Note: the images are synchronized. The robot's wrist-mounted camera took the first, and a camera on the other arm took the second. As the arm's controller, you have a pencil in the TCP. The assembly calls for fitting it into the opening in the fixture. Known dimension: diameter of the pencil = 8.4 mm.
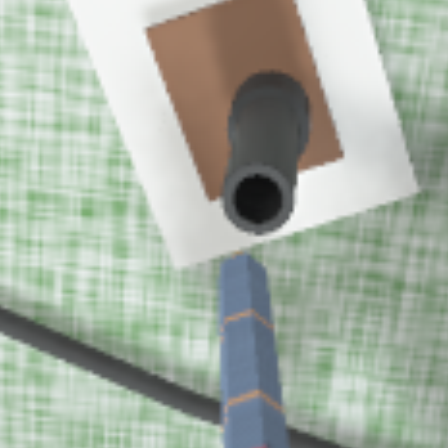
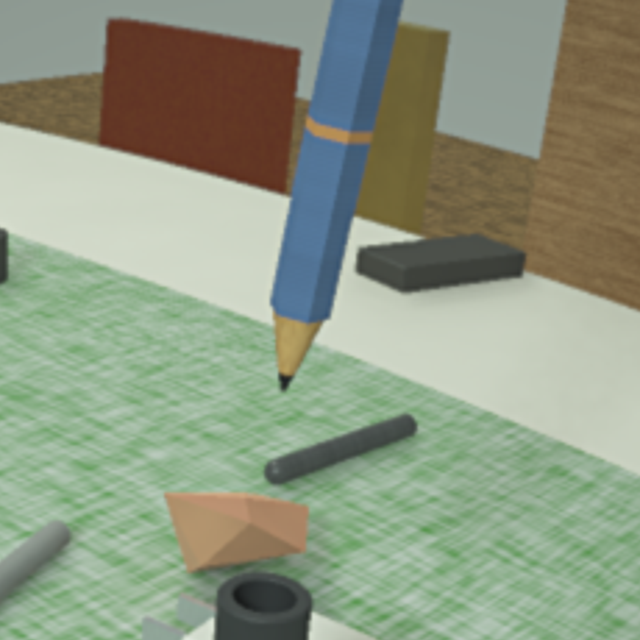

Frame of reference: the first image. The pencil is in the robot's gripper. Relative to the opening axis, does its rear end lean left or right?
right
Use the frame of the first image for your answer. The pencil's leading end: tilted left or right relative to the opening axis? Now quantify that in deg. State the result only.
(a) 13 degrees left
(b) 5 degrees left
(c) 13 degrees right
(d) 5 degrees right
b
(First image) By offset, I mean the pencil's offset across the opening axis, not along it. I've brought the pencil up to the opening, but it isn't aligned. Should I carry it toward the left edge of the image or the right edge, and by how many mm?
The right edge, 2 mm
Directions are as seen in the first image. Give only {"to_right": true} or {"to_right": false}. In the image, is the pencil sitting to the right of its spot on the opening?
{"to_right": false}
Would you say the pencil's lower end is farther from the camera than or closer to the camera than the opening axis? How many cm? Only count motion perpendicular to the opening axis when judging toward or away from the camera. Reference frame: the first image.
closer, 0.1 cm
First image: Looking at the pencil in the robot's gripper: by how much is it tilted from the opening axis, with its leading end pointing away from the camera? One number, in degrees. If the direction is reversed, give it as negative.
2
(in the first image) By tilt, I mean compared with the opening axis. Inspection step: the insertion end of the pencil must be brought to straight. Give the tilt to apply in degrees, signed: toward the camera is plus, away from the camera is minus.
2°
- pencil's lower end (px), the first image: [239, 252]
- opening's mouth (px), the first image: [258, 199]
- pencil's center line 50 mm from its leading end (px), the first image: [249, 377]
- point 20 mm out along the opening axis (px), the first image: [252, 237]
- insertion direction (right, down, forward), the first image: [0.02, -0.56, 0.83]
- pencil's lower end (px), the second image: [283, 390]
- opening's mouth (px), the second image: [265, 595]
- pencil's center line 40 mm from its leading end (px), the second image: [344, 102]
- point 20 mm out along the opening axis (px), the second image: [278, 470]
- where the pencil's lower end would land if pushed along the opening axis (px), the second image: [262, 587]
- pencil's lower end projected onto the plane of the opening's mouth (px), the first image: [249, 192]
